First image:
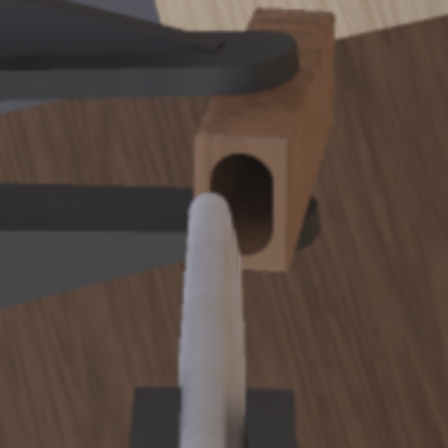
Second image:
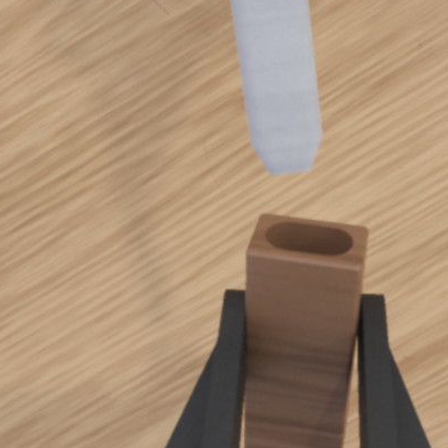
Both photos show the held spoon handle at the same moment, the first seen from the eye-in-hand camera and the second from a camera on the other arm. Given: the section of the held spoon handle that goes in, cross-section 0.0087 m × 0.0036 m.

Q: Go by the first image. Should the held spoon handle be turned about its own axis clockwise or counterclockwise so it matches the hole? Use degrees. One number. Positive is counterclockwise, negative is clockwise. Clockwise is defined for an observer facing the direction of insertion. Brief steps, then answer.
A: Across its leading end, its midline runs from (204, 228) to (227, 223)
Matched to the hole, that would run from (204, 225) to (227, 225)
So it's rolled about 14° counterclockwise
Answer: -14
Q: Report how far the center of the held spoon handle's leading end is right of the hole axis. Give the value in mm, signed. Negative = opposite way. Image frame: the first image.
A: -1.6
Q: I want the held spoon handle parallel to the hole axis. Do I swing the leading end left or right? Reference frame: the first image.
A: right
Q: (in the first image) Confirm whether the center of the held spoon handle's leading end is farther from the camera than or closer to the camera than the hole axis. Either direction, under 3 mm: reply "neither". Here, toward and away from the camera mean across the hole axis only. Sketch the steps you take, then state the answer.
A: The first image: leading end at (216, 225), hole at (241, 205)
The second image: leading end at (290, 170), hole at (309, 238)
Let g be the gap along the axis, d the offset away from the first image's camera, and s the offset to the right in the first image
s ≈ -1.6 mm
In the first image it looks 2.7 mm out along the axis: 0.46 g + 0.89 d + 0.01 s = 2.7
In the second image it looks 8.1 mm out along the axis: 0.82 g - 0.25 d + 0.52 s = 8.1
Solving: g = 10.2 mm, d = -2.2 mm
Answer: neither
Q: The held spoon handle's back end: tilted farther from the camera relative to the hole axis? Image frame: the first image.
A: no
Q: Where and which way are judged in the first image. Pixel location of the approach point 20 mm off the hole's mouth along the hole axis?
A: (205, 301)
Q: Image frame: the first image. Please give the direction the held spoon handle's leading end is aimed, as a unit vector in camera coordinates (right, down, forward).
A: [0.01, -0.28, 0.96]
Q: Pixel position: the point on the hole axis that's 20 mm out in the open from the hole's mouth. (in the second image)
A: (318, 96)
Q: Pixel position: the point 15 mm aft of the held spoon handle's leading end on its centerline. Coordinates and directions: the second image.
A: (275, 46)
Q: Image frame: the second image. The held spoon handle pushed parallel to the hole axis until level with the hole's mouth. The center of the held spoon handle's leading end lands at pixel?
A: (287, 239)
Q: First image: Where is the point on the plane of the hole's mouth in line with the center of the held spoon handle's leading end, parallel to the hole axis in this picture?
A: (234, 180)
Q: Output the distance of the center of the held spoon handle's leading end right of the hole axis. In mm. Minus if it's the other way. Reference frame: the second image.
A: -2.8
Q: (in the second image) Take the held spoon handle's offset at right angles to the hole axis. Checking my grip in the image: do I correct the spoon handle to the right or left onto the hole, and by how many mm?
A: Right, 2.8 mm
